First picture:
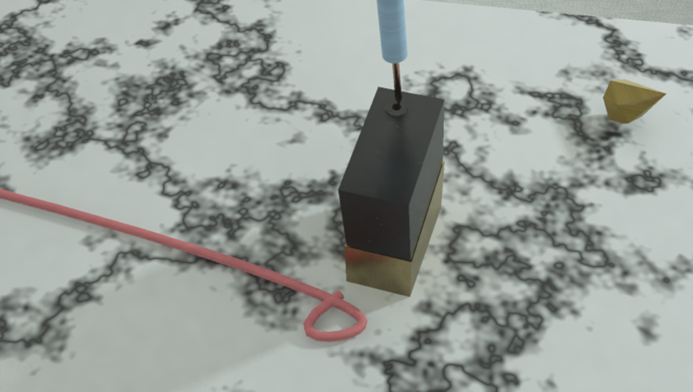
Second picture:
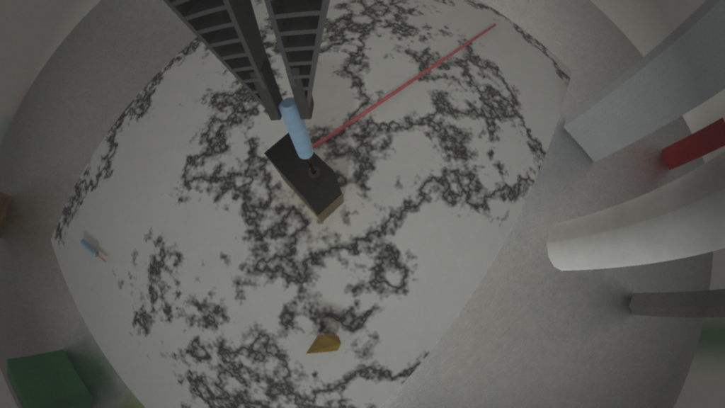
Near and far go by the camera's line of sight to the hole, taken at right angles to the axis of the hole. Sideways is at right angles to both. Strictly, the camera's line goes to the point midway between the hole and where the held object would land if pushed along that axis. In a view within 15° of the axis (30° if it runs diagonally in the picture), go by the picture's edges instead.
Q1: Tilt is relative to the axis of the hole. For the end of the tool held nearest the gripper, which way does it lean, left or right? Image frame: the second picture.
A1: right
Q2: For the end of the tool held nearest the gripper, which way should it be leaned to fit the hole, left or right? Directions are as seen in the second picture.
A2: left
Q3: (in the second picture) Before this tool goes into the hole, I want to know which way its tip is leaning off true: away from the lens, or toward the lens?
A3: Away from the lens
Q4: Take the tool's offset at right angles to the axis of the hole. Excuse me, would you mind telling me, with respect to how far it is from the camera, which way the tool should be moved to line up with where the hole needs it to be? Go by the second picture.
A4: Farther from the camera
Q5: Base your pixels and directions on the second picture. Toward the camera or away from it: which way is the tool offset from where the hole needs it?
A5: Toward
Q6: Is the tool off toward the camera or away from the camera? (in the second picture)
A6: toward the camera
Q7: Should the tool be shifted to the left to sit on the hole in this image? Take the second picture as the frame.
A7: No
